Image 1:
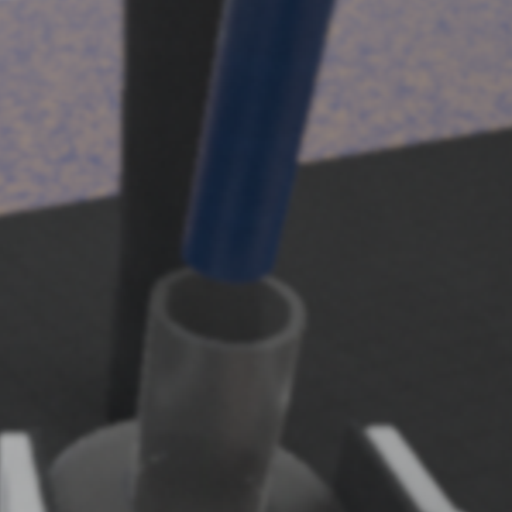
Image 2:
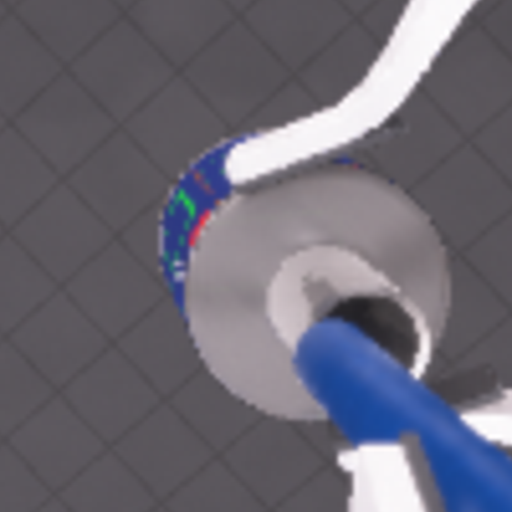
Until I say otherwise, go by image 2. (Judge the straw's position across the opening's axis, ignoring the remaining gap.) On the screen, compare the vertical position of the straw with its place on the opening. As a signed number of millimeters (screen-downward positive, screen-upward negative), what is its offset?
+0.9 mm

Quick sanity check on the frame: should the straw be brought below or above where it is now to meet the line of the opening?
Above

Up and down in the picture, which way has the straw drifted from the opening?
Down

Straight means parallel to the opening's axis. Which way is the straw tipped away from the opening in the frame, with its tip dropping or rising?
dropping

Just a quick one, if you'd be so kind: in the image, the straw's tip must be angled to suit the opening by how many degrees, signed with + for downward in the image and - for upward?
-2°

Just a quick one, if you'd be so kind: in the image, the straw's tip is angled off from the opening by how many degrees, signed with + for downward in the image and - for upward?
+2°

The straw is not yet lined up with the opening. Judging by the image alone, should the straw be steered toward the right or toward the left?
Toward the right

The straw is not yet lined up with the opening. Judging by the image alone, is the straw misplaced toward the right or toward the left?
Toward the left

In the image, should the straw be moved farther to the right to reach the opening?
Yes
